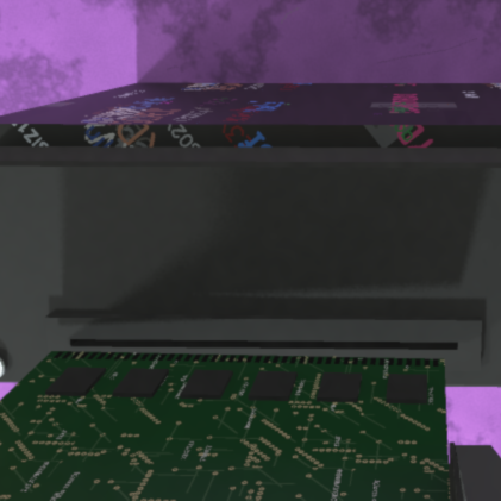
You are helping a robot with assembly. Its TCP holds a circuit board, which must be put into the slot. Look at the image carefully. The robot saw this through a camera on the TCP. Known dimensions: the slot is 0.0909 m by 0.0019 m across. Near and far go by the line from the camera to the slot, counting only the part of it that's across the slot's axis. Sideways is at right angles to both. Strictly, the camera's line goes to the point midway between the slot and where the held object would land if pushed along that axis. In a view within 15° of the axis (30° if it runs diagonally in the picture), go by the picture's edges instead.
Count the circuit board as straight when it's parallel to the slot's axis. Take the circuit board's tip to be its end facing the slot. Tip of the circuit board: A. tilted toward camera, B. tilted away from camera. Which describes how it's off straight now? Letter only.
A

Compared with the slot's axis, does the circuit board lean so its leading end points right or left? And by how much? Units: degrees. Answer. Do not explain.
1 deg right

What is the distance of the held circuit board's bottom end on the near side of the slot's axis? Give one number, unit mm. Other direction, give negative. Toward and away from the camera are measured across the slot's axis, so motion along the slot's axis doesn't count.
-3

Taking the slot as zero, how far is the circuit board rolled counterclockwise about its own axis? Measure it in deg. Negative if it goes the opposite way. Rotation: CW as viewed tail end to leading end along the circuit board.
0
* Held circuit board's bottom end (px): (246, 357)
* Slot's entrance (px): (263, 344)
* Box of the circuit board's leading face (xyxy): [61, 350, 434, 364]
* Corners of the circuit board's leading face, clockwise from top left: (61, 350), (434, 358), (434, 364), (62, 357)
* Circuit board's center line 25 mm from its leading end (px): (218, 413)
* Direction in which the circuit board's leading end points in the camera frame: [0.05, -0.28, 0.96]
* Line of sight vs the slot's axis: 25 deg
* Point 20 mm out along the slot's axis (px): (246, 382)
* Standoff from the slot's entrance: 4 mm
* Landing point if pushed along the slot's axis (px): (249, 350)
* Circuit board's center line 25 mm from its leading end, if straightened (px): (221, 409)
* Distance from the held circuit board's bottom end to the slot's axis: 3 mm
